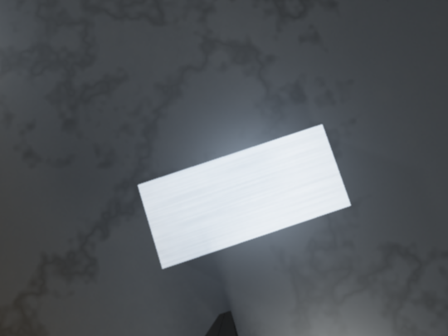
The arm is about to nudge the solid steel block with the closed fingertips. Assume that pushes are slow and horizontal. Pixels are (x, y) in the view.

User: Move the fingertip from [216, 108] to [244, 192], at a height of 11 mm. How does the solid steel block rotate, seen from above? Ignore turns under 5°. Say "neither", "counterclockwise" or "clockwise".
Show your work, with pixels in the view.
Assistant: In the view, it goes mostly down.
The center of mass is at [244, 194].
The push's line passes through the center of mass.
Pushing down, through the center of mass, slides it with almost no turn.
Answer: neither
